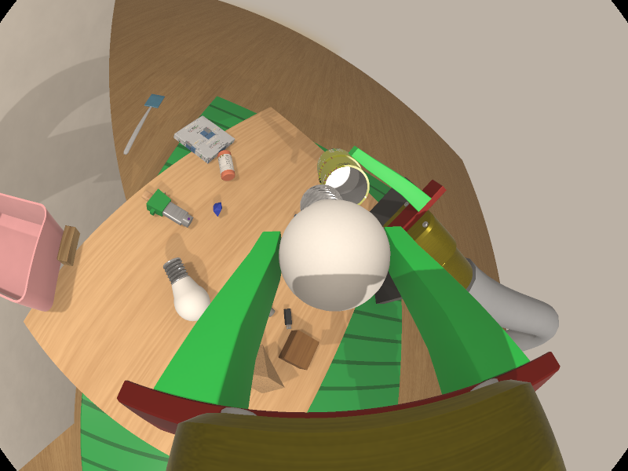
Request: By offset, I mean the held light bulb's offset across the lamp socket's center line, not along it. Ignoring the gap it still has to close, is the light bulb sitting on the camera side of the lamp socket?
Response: No
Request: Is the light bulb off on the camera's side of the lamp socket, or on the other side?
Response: the other side
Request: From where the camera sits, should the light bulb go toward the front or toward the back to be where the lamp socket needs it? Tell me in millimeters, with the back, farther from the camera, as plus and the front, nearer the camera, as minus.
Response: -3 mm
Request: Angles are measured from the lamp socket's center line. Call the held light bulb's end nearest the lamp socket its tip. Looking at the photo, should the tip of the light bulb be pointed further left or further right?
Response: It should be pointed further right.
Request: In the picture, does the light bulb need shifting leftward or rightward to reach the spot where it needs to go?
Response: It needs shifting rightward.
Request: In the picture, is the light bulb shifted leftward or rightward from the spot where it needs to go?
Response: It's shifted leftward.
